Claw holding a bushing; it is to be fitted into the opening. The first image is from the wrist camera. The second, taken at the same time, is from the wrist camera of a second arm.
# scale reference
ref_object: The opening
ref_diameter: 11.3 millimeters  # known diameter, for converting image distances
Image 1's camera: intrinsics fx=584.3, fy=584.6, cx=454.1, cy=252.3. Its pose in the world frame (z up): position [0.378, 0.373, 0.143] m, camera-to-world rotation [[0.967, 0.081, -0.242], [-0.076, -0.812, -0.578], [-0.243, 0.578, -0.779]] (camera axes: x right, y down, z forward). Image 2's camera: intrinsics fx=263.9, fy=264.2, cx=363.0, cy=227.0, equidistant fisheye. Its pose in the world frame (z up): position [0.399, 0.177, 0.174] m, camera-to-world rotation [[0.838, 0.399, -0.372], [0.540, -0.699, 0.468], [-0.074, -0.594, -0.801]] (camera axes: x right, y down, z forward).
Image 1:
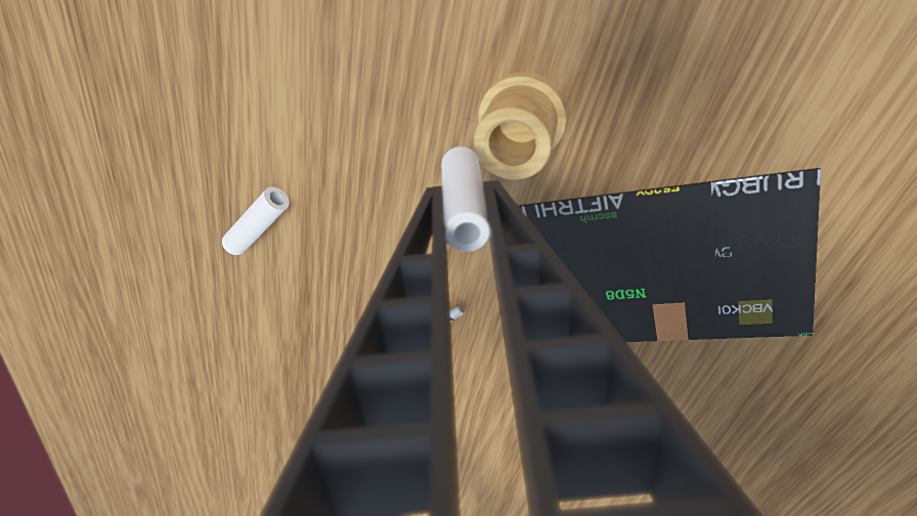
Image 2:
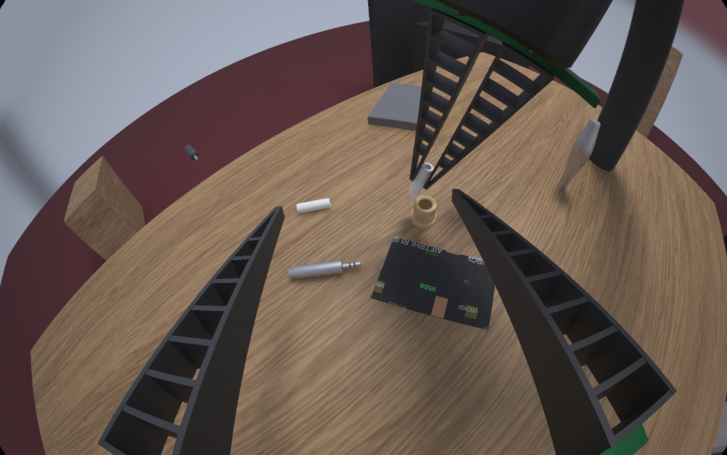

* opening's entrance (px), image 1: (511, 145)
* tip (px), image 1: (460, 164)
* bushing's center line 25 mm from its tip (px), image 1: (465, 220)
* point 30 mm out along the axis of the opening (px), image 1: (485, 213)
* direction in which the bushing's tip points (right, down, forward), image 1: [-0.03, -0.56, 0.83]
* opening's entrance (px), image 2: (425, 203)
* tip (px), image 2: (414, 191)
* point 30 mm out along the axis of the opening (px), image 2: (429, 175)
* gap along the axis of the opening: 9 mm
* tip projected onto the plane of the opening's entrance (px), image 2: (413, 199)
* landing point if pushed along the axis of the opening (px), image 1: (469, 147)
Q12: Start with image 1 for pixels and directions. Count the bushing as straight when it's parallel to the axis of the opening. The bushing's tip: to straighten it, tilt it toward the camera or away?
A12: Toward, by 8°.
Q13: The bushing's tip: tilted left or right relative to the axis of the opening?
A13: left
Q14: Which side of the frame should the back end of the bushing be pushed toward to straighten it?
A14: Left
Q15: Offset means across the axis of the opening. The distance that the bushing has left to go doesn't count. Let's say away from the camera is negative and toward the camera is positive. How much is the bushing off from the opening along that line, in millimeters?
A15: -5 mm
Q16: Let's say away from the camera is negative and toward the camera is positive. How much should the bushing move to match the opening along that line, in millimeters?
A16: +5 mm
